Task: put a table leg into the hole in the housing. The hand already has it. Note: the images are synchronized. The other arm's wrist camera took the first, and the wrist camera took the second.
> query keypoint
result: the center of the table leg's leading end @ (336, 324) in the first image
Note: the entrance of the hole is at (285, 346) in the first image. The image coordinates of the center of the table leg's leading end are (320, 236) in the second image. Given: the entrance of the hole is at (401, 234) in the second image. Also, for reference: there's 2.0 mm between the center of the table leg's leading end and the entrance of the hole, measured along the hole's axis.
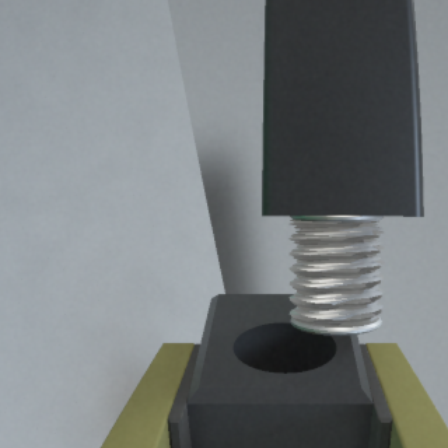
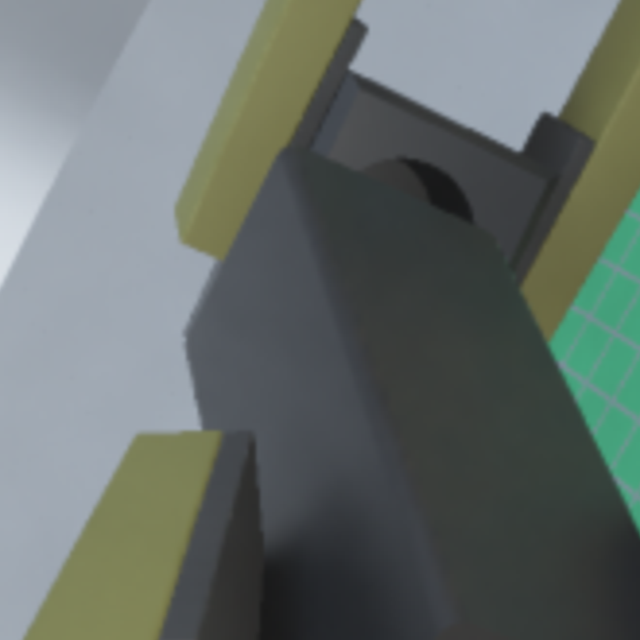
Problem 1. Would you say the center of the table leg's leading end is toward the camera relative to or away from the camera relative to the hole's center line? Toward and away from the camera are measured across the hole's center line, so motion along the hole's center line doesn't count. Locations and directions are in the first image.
away

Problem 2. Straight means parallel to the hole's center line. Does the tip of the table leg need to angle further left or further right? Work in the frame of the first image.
Further left

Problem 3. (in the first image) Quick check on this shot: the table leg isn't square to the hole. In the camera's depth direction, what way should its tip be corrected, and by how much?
Away from the camera, 13°

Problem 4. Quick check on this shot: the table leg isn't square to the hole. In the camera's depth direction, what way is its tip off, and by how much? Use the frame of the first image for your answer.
Toward the camera, 13°

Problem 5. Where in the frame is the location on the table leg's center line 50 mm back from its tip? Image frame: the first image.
(334, 26)

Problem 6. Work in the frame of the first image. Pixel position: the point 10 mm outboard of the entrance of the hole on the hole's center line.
(285, 290)

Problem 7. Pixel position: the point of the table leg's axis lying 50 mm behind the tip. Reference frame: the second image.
(385, 424)

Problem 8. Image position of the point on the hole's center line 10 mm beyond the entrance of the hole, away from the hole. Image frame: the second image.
(423, 243)

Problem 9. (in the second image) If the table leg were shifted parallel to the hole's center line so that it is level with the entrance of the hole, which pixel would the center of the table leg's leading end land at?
(316, 234)

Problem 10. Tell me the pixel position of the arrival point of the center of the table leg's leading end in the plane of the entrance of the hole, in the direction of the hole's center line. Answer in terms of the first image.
(335, 334)

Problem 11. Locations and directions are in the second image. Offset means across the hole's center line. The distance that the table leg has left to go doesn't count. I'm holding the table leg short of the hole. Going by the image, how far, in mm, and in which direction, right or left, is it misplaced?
9.5 mm, left

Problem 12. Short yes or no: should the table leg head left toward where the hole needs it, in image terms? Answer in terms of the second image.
No
